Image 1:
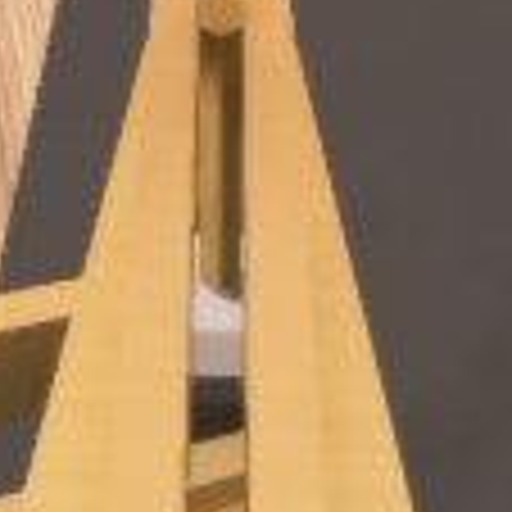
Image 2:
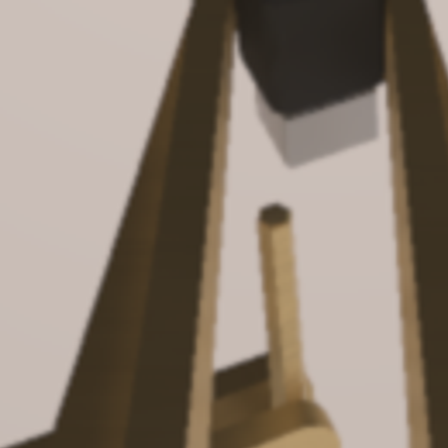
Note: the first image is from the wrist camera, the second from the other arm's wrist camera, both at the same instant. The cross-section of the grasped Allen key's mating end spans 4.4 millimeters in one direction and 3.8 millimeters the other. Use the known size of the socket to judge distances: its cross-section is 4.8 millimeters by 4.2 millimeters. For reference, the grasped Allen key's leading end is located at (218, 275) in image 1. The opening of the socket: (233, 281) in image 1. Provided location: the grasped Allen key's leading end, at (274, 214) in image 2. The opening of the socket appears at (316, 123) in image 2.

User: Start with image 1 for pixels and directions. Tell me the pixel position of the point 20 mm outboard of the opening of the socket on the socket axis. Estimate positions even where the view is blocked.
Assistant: (239, 132)

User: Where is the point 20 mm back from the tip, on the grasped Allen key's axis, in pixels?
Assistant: (220, 116)

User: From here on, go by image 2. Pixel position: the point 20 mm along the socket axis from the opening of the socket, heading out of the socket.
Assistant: (325, 261)

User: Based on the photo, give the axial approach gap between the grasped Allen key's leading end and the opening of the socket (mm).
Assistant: 9 mm

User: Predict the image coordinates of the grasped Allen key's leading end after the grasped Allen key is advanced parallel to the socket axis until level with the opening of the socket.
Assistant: (269, 152)

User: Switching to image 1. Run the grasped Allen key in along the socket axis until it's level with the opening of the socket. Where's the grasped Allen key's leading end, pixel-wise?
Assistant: (216, 339)

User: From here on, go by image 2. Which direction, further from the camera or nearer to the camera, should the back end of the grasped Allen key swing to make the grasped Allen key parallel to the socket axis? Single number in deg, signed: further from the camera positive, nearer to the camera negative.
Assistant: 1

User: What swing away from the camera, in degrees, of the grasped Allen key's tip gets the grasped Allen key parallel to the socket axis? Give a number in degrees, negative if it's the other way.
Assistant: -1

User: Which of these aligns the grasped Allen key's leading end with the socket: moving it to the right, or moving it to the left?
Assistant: Right

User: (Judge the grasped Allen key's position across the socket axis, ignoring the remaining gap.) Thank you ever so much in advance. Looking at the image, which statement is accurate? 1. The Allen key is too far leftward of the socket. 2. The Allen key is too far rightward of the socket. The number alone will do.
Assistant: 1

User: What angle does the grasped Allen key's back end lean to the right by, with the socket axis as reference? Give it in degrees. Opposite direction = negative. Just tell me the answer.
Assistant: 0

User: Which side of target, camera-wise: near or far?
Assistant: Near.

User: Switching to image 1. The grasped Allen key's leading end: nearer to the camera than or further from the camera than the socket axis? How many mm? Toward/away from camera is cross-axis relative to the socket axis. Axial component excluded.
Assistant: Nearer, 7 mm
